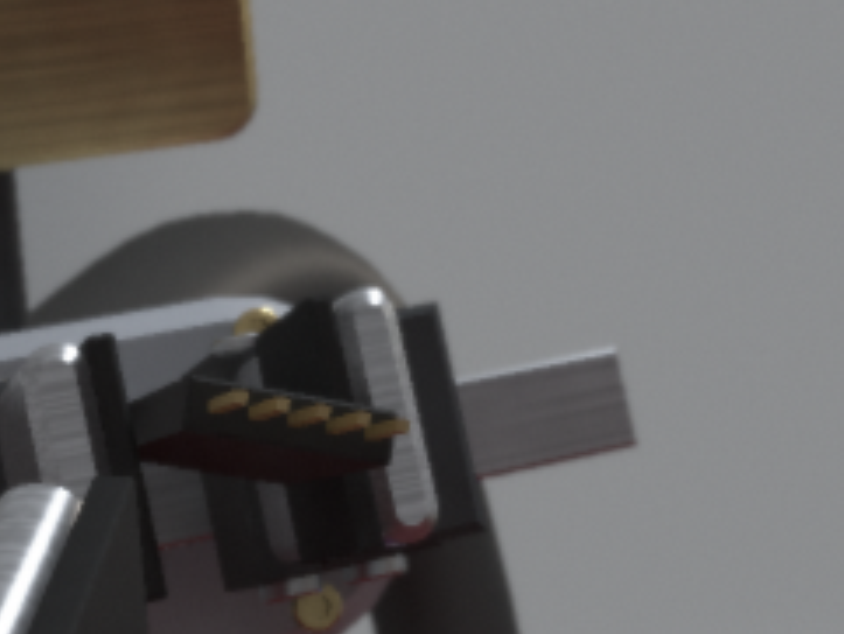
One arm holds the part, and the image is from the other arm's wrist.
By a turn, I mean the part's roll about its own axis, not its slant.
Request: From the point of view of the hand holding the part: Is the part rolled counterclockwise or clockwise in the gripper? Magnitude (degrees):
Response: 20.5° counterclockwise

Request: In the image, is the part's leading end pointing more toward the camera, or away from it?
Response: Toward

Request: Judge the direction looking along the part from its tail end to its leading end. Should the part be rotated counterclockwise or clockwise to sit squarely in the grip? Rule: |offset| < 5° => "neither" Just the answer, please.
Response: Clockwise

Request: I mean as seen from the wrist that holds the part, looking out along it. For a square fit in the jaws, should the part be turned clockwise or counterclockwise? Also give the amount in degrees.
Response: 20.5° clockwise
